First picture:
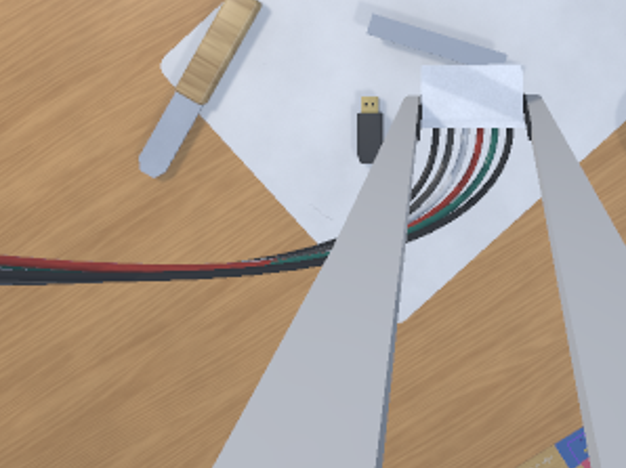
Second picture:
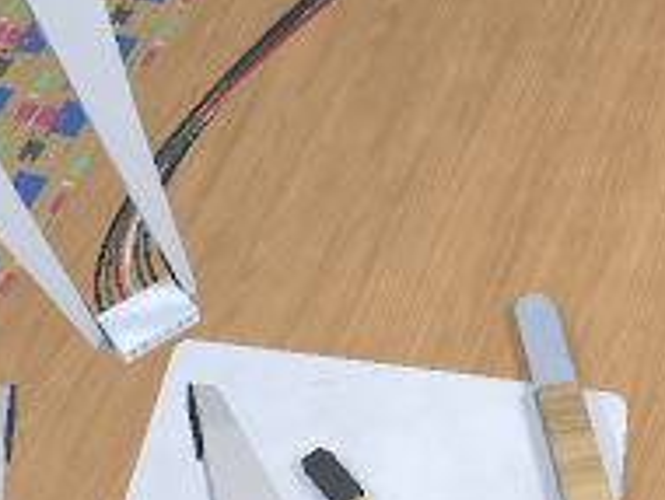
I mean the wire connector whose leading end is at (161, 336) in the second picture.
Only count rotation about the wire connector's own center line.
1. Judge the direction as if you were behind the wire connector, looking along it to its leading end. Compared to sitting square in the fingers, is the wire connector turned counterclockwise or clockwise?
Counterclockwise
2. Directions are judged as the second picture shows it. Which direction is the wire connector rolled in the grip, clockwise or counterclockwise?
Clockwise
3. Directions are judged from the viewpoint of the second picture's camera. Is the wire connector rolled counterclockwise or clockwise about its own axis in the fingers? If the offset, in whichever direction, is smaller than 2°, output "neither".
Clockwise
